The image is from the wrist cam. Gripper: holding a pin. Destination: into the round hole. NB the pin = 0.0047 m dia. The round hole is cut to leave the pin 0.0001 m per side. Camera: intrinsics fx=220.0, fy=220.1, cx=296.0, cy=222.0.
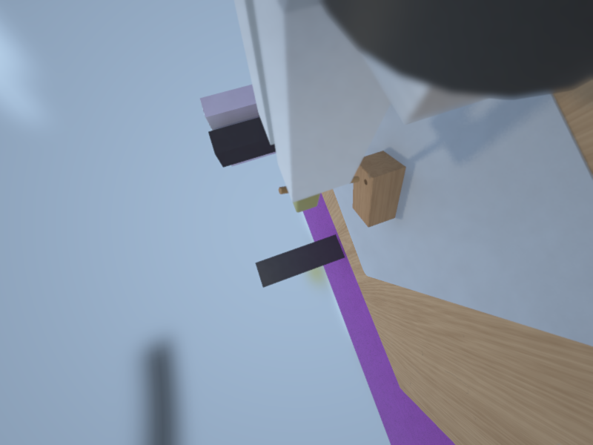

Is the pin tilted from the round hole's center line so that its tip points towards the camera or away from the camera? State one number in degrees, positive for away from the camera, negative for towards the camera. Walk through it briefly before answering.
If it were straight, the pin would be seen about 66° from end-on
It's seen about 47° from end-on
Its back end leans 66 - 47 = 19° towards the camera, so its tip points away from the camera
=> 19
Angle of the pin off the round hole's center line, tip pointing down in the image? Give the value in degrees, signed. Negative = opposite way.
7
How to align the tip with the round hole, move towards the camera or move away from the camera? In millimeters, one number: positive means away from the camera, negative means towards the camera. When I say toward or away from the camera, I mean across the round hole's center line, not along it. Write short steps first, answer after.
Tip at [357, 179], round hole at [365, 182]
Gap along the axis ≈ 7.9 mm
Pushed straight in, it lands at [367, 175]
Its miss has a component of 3.1 px towards the camera
Scale that way ≈ 0.6 px/mm
Offset = 3.1 / 0.6 = 5.2 mm
=> 5.2
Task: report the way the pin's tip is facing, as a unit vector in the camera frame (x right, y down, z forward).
[0.87, -0.20, 0.44]
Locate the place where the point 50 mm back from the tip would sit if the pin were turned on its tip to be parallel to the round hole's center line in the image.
[296, 199]
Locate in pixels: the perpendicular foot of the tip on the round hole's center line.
[356, 185]
